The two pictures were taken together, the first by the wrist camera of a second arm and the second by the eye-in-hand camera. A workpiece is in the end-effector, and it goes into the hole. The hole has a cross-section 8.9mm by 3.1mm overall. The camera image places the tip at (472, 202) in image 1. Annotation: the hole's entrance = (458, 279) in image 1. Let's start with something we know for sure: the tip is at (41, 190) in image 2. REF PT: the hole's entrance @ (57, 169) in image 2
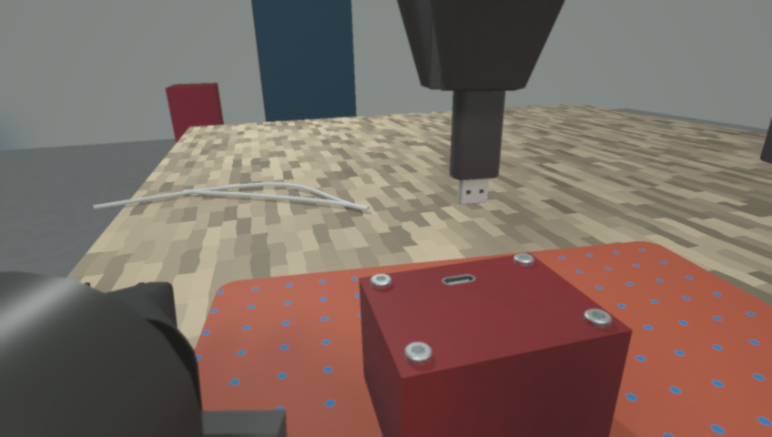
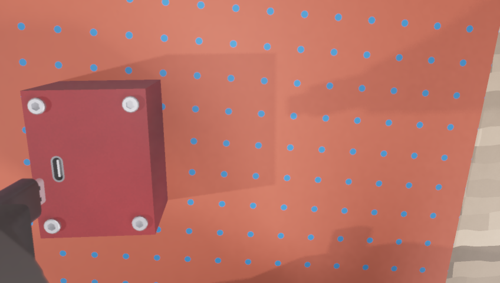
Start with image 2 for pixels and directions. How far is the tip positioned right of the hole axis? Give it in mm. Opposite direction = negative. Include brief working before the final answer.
Tip at (41, 190), hole at (57, 169)
Gap along the axis ≈ 25.5 mm
Pushed straight in, it lands at (69, 167)
Its miss has a component of 12.3 px right
Scale that way ≈ 2.72 px/mm
Offset = 12.3 / 2.72 = 4.5 mm
Answer: 4.5

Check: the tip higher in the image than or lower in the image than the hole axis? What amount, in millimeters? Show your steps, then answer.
Tip at (41, 190), hole at (57, 169)
Gap along the axis ≈ 25.5 mm
Pushed straight in, it lands at (69, 167)
Its miss has a component of 1.9 px up in the image
Scale that way ≈ 2.56 px/mm
Offset = 1.9 / 2.56 = 0.7 mm
Answer: higher, 0.7 mm

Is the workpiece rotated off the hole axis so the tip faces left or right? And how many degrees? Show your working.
Tip at (41, 190)
10 mm back along its center line: (25, 201)
If it were straight, that would be at (26, 202)
The difference has a component of 1.4 px left
At about 3.49 px/mm, that's 1.4 / 3.49 = 0.4 mm
Its rear end leans asin(0.4 / 10) = 2° that way, so its tip points right
Answer: right, 2°

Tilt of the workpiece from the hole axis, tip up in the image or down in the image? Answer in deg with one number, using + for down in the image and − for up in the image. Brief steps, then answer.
Tip at (41, 190)
10 mm back along its center line: (25, 201)
If it were straight, that would be at (26, 202)
The difference has a component of 0.9 px up in the image
At about 3.22 px/mm, that's 0.9 / 3.22 = 0.3 mm
Its rear end leans asin(0.3 / 10) = 2° that way, so its tip points down in the image
Answer: 2
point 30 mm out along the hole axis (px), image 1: (463, 181)
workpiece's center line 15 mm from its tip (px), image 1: (475, 145)
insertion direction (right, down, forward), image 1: [0.02, 0.93, 0.36]
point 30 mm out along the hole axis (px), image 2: (19, 198)
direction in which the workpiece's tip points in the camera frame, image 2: [-0.01, -0.21, 0.98]
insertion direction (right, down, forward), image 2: [-0.05, -0.24, 0.97]
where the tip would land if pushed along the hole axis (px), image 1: (467, 286)

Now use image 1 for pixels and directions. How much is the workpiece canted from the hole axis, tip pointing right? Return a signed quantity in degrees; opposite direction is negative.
-1

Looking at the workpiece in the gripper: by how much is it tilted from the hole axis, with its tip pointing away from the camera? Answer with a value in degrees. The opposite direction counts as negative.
-3

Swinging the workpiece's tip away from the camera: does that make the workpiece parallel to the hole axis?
yes

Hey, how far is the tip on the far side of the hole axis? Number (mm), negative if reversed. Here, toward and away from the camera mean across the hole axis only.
-3.8

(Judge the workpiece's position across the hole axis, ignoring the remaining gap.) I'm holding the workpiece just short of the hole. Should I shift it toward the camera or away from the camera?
I should shift it away from the camera.
